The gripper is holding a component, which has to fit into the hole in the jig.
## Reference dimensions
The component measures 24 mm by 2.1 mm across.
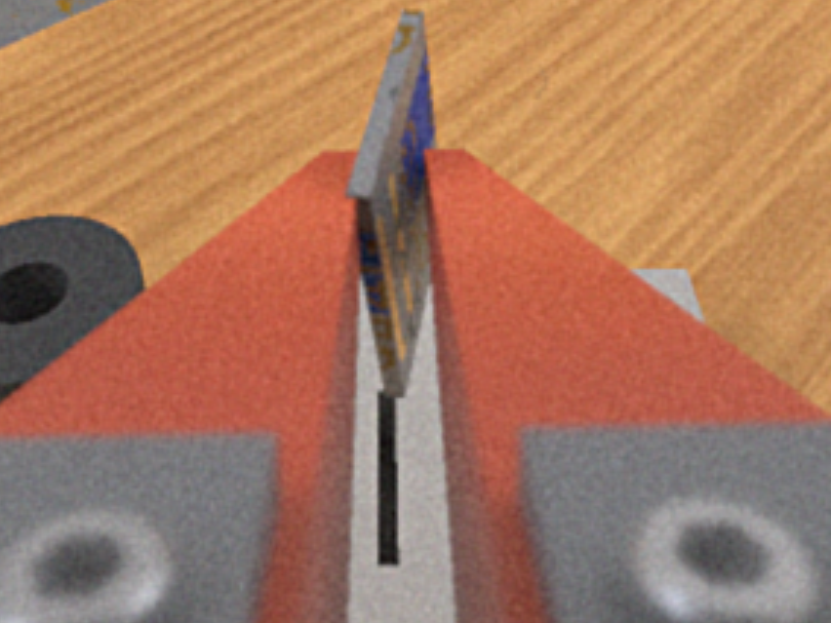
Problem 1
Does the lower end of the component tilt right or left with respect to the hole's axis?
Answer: Right

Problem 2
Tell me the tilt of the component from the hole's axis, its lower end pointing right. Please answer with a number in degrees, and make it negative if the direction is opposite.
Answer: 5

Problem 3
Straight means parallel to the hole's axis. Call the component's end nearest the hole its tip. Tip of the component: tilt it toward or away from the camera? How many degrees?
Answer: Toward, 8°

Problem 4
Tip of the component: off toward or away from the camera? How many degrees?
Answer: Away, 8°

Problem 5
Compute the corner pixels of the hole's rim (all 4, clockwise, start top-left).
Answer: [377, 390], [395, 390], [398, 565], [377, 566]

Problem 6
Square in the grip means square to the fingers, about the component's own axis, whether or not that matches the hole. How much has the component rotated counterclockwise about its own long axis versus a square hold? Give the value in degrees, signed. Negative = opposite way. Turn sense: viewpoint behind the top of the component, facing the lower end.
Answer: -13

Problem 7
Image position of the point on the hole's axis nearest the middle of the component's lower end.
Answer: [382, 315]

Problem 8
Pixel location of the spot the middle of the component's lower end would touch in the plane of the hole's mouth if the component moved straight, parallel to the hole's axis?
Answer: [417, 455]

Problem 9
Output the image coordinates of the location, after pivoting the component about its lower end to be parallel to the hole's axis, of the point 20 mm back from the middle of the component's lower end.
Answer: [416, 160]

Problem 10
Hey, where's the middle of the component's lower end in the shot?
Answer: [416, 300]

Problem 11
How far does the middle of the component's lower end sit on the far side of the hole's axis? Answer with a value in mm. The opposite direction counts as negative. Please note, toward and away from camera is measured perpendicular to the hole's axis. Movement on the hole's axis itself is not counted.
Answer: 2.2

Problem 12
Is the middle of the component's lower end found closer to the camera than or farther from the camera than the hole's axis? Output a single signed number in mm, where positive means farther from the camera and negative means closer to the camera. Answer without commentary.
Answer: 2.2

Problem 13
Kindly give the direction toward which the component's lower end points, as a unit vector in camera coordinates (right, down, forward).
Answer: [0.10, 0.74, 0.67]

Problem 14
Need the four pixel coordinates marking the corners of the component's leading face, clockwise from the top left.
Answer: [426, 215], [444, 217], [405, 399], [385, 396]

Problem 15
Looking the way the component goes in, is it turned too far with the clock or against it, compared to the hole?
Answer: With it

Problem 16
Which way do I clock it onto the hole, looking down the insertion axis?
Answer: Counterclockwise

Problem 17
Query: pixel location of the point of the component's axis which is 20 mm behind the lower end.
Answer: [400, 180]
